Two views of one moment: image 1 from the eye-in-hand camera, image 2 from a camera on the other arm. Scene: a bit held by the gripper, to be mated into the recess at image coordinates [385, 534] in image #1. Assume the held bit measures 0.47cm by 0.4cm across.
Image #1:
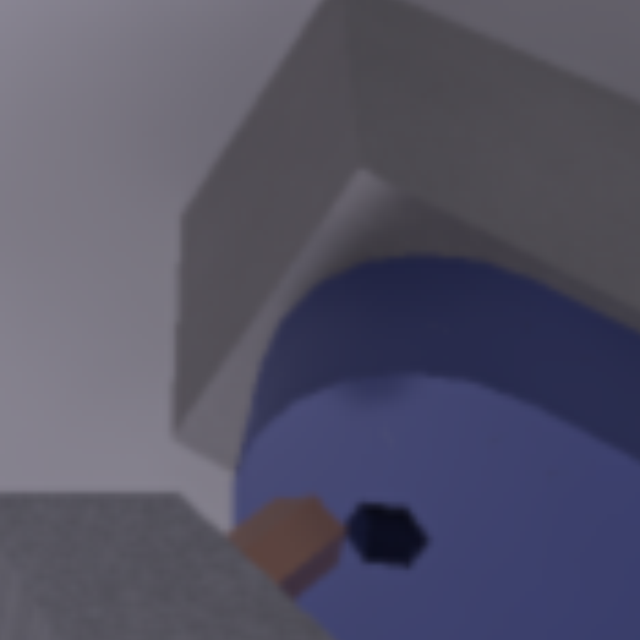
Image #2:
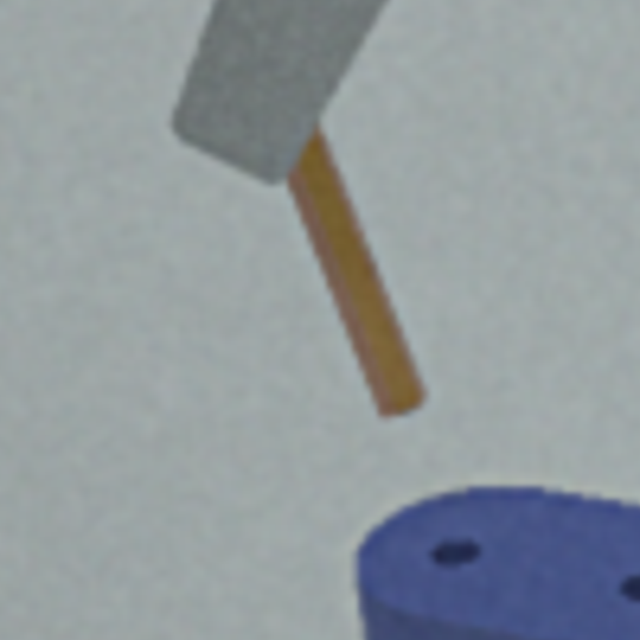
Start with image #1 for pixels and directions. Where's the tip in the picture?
x=308, y=529
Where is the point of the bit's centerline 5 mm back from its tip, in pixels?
x=274, y=556
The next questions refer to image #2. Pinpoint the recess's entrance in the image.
x=456, y=552
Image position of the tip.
x=405, y=409
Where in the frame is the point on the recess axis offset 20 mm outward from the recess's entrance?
x=433, y=343
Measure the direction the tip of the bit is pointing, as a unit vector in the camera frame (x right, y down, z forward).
[0.35, 0.90, 0.27]
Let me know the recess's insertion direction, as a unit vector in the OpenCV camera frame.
[0.08, 0.88, 0.46]
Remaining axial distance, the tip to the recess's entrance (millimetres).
10.9 mm
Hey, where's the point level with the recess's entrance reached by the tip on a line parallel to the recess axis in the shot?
x=417, y=519
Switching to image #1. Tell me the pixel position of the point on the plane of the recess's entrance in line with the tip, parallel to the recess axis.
x=324, y=435
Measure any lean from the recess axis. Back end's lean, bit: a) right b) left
b
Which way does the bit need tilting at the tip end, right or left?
Left
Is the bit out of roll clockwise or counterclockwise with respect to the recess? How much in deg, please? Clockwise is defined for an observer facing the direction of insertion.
Counterclockwise, 18°
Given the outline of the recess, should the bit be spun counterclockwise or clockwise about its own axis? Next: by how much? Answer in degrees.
Clockwise, 18°
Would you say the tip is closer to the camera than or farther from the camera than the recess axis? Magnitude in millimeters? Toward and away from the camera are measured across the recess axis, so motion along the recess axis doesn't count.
Closer, 6.1 mm
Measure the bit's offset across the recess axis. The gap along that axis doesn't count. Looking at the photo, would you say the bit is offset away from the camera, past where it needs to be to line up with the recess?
No
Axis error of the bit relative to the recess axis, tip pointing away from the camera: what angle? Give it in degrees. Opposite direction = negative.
10
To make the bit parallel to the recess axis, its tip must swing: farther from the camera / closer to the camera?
Closer
